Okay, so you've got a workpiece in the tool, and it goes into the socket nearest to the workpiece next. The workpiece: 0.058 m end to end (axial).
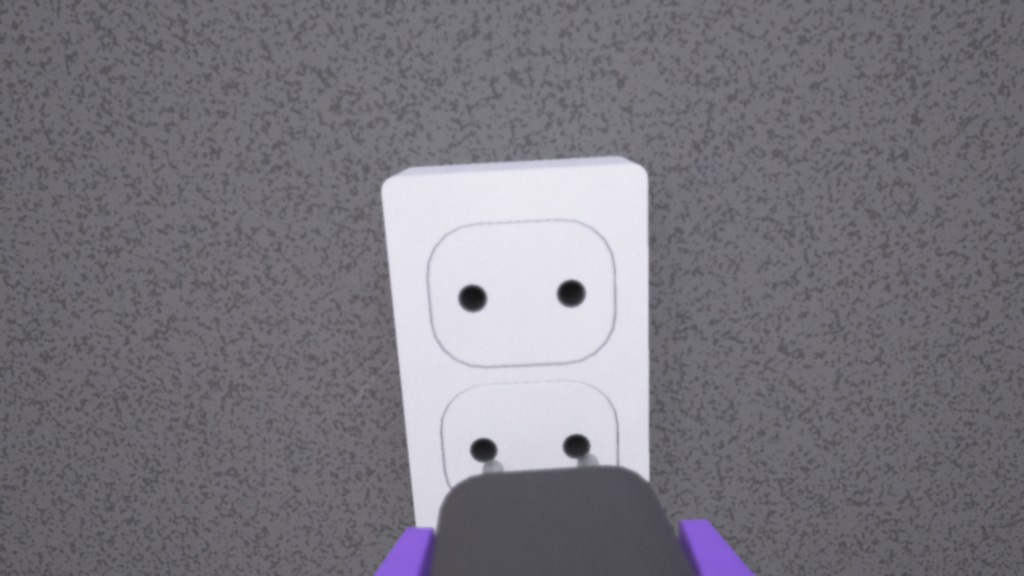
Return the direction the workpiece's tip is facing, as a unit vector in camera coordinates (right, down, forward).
[-0.03, -0.19, 0.98]
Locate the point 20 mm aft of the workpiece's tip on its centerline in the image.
x=548, y=517
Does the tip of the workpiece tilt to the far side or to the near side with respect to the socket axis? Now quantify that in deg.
4° to the far side
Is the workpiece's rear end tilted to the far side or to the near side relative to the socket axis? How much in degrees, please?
4° to the near side
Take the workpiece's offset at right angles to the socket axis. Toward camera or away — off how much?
2.3 mm away from the camera.
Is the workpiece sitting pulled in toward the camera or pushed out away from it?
Pushed out away from the camera, 2.3 mm.
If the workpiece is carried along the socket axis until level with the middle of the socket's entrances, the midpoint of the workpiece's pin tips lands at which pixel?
x=539, y=458
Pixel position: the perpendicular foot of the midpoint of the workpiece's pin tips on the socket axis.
x=530, y=455
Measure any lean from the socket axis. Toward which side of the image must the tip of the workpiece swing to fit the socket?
Right
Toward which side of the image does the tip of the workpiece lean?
Left
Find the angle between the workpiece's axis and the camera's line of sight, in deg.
26
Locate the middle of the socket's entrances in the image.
x=530, y=448
